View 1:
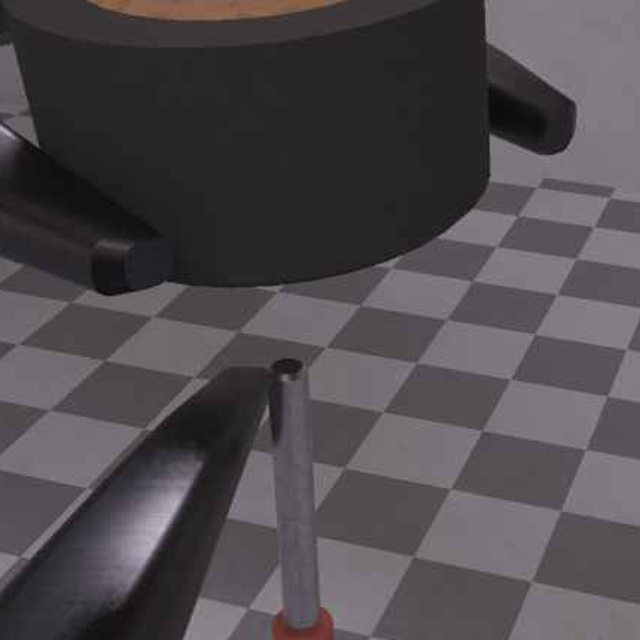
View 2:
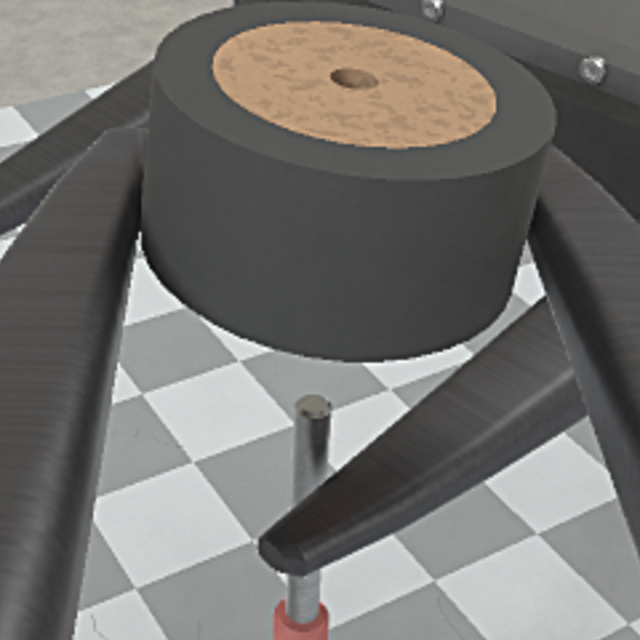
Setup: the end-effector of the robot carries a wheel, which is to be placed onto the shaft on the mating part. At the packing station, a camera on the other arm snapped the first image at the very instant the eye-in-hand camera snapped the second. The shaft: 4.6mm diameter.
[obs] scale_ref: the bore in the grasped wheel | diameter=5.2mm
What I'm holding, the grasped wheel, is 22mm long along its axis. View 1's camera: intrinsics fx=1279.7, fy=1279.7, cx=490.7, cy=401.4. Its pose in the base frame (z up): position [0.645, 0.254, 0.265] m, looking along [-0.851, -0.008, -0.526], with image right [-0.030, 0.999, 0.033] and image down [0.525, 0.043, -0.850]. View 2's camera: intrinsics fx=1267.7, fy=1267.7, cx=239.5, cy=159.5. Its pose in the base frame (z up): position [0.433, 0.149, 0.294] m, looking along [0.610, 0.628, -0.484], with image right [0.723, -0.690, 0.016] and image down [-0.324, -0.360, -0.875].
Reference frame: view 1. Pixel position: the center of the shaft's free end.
(287, 366)
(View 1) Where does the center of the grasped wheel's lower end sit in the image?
(277, 182)
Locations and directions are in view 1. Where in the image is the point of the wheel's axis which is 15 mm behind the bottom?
(256, 36)
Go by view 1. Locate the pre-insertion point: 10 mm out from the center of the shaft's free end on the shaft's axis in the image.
(282, 284)
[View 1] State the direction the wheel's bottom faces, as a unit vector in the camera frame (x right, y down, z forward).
[0.03, 0.81, 0.58]
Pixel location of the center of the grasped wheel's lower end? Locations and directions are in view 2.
(325, 249)
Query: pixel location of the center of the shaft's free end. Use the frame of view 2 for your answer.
(313, 403)
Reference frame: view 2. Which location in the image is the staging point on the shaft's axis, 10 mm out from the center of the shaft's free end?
(317, 337)
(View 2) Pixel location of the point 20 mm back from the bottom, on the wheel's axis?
(351, 93)
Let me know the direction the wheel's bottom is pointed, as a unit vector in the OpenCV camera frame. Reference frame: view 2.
[-0.11, 0.87, 0.48]
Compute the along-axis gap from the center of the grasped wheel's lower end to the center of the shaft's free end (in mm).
21.8 mm
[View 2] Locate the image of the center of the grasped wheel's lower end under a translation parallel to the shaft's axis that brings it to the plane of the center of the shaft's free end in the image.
(316, 398)
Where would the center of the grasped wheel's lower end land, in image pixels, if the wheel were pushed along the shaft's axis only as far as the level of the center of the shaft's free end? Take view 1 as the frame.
(288, 370)
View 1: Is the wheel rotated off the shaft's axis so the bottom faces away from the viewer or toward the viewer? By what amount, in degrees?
Away, 3.2 degrees
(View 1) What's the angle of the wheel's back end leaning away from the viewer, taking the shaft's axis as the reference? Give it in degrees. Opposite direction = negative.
-3.2
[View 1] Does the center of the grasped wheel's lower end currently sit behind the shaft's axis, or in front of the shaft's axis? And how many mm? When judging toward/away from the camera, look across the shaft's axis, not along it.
In front, 1.0 mm
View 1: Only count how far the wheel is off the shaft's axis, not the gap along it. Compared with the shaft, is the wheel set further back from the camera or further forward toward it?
Further forward
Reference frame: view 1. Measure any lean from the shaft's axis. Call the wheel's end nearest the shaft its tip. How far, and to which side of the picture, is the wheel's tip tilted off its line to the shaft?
4.3° to the right
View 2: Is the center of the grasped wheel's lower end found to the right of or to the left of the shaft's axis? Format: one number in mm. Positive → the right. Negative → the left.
0.4
